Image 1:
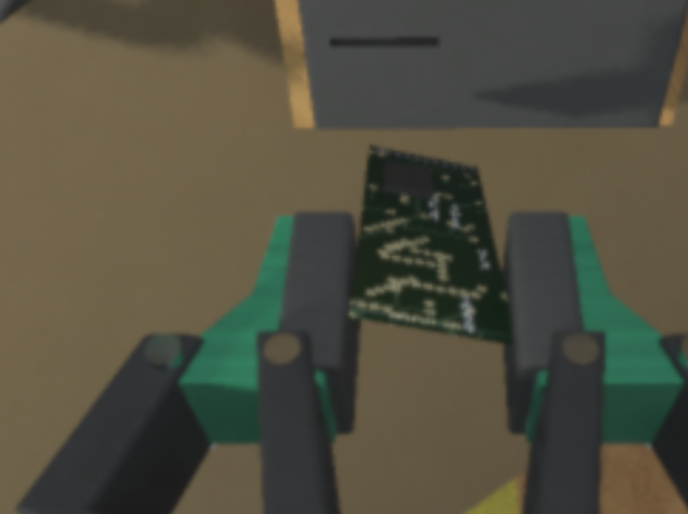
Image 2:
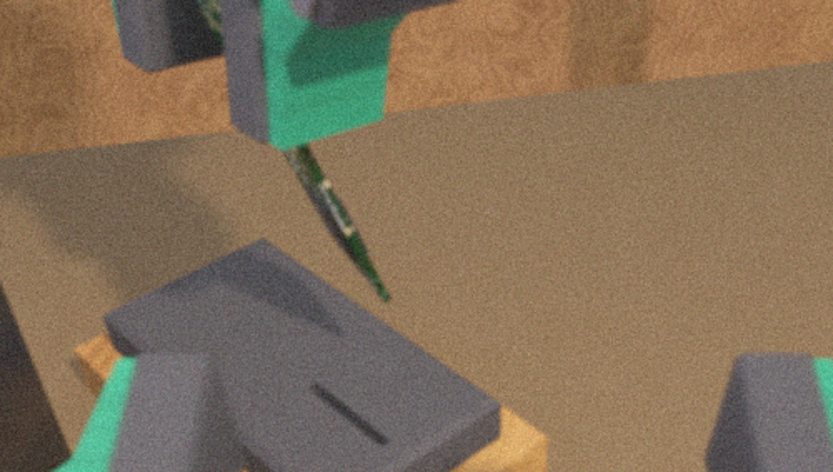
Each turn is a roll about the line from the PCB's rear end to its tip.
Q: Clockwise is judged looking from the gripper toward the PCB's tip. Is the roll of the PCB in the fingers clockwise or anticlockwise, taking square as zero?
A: clockwise
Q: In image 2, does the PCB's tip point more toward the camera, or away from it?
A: away
